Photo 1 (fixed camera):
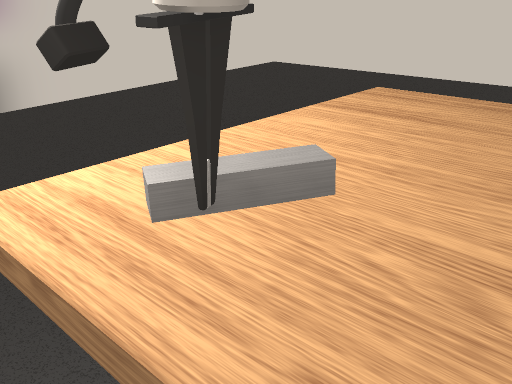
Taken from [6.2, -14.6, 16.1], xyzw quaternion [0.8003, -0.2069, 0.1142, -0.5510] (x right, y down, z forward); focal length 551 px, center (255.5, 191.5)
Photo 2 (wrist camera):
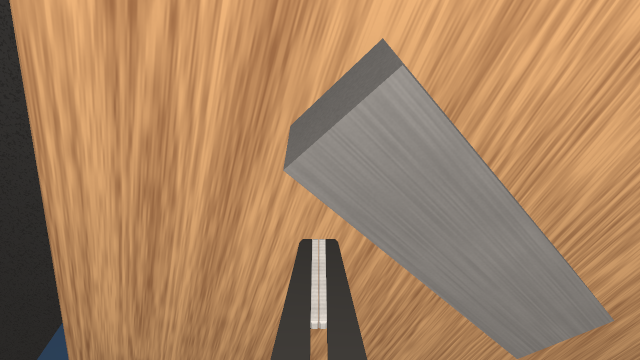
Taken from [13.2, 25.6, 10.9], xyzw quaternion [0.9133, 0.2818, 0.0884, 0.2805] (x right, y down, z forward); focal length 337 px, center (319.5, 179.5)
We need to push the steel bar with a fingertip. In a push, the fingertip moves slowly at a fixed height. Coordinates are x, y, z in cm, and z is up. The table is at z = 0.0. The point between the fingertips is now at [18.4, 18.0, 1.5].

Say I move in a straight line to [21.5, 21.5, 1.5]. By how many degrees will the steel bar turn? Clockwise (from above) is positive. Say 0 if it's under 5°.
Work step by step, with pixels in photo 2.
The push goes from [318, 242] to [442, 218].
In photo 2, it goes mostly right.
The center of mass is at [462, 229].
The push's line passes above the center of mass.
Pushing right, above the center of mass, turns it clockwise.
Answer: 12

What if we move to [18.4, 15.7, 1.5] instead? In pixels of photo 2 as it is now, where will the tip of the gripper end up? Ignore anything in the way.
[288, 274]

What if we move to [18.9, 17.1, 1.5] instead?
[314, 260]

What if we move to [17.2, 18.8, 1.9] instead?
[303, 222]

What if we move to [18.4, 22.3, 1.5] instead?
[392, 162]
